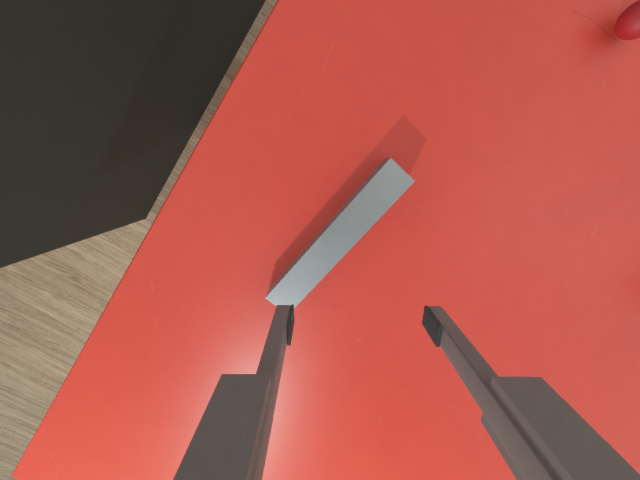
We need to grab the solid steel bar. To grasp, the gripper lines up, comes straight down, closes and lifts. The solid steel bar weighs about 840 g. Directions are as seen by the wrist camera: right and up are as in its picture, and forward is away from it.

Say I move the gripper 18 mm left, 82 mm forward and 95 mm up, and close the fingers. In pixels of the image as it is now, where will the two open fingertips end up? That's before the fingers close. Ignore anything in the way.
(284, 186) and (367, 187)

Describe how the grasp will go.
A finger hits the solid steel bar on the way in.

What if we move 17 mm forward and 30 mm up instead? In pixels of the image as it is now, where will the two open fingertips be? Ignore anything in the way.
(296, 261) and (412, 262)

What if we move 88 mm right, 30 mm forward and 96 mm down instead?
(419, 434) and (527, 435)
